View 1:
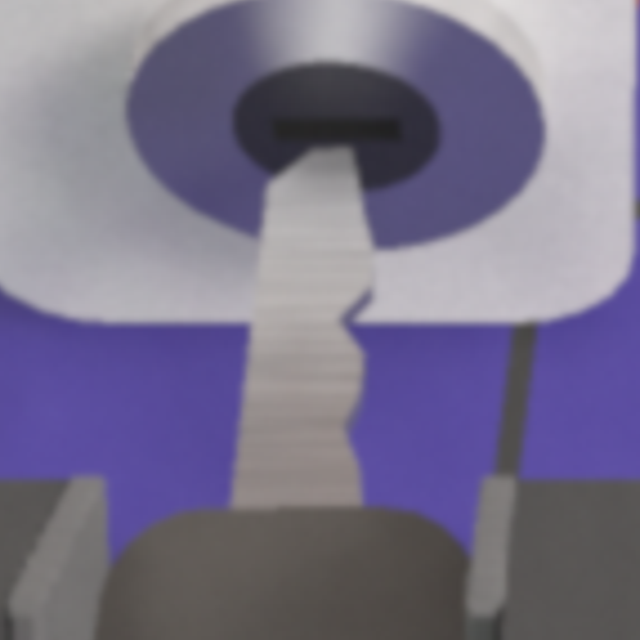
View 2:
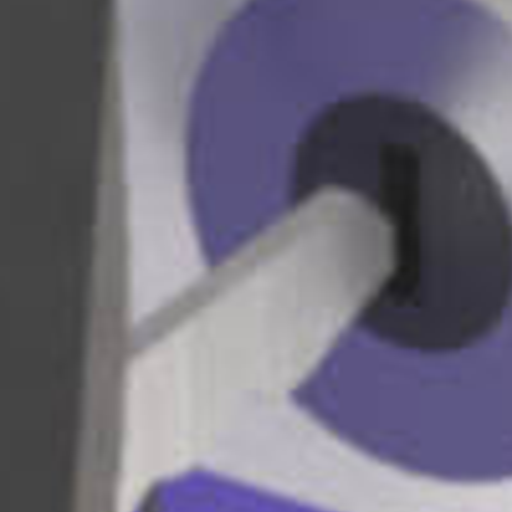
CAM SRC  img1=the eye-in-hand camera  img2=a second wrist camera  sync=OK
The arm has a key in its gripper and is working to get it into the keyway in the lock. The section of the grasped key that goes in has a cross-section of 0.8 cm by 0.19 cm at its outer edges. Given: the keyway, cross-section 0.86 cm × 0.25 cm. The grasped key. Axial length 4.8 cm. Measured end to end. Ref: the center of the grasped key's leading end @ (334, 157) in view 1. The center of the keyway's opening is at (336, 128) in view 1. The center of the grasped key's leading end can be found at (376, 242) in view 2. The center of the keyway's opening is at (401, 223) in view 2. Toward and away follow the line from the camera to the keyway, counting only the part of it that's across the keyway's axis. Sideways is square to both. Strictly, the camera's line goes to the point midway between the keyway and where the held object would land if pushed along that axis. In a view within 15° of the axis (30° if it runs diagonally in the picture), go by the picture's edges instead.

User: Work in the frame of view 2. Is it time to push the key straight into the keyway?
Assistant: Yes. It's lined up and straight, so push it straight in.
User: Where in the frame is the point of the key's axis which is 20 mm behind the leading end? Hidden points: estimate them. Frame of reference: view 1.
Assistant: (309, 418)
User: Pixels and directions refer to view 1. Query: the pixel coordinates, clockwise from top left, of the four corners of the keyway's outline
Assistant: (270, 117), (400, 117), (402, 140), (274, 140)
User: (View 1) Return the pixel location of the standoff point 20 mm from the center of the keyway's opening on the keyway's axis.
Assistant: (312, 383)
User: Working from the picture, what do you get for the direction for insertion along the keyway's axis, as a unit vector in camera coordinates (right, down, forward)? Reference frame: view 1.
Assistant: [0.00, -0.74, 0.68]
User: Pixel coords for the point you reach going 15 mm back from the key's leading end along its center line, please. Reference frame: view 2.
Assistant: (210, 370)
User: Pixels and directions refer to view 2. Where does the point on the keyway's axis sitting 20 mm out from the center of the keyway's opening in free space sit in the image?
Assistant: (179, 393)
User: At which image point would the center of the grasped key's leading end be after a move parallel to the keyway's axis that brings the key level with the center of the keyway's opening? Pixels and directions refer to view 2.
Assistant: (401, 223)
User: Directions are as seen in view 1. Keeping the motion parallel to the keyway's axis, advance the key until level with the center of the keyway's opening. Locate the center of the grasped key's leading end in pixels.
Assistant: (337, 128)
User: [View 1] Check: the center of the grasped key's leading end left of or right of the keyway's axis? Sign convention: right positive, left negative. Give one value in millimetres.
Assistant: 0.0
